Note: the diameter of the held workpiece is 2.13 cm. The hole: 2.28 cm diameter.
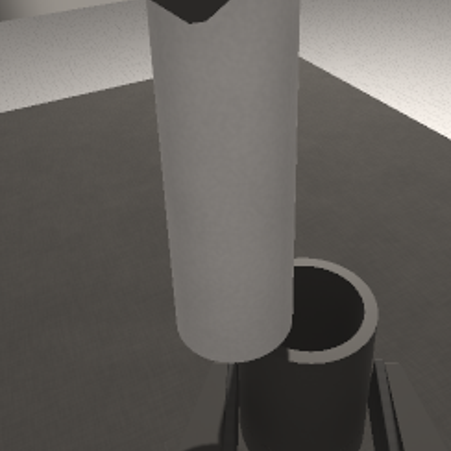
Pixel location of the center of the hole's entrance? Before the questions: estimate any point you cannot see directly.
(306, 304)

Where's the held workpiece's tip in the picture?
(234, 315)

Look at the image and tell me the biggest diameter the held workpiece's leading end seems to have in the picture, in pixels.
115 px

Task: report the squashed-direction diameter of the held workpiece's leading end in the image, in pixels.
86 px

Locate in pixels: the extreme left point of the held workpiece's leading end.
(177, 315)

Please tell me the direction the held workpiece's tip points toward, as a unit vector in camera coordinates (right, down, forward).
[0.00, 0.90, 0.43]

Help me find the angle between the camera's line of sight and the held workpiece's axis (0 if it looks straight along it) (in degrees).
45 degrees

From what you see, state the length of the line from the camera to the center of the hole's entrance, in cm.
11.5 cm

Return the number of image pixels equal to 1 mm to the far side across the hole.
3.8

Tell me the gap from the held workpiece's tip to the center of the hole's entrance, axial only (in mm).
3.5 mm

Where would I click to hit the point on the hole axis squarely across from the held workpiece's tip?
(307, 291)

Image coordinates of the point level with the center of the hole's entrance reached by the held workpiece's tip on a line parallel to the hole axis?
(235, 329)

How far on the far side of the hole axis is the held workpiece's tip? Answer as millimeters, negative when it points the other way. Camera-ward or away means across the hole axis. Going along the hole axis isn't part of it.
-6.3

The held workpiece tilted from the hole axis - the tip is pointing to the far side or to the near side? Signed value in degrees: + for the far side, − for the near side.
-1
